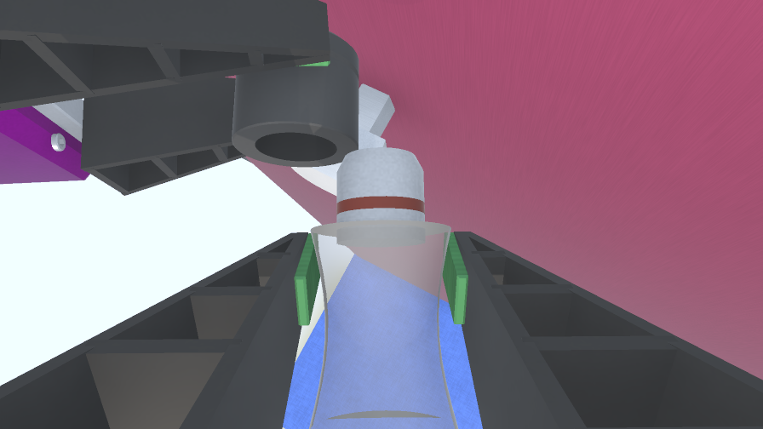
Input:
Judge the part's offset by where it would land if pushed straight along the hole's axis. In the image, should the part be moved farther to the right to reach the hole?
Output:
No
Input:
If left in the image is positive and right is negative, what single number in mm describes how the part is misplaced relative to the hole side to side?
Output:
-21.2 mm
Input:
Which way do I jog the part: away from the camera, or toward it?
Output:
away
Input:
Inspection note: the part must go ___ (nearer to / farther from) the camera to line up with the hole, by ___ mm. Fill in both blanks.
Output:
Farther from, 10.1 mm
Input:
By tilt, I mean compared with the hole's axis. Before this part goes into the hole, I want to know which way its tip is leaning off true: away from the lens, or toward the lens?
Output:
Toward the lens
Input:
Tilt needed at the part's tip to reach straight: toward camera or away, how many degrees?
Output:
Away, 3°
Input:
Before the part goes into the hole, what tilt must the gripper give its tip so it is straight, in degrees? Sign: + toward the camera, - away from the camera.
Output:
-3°
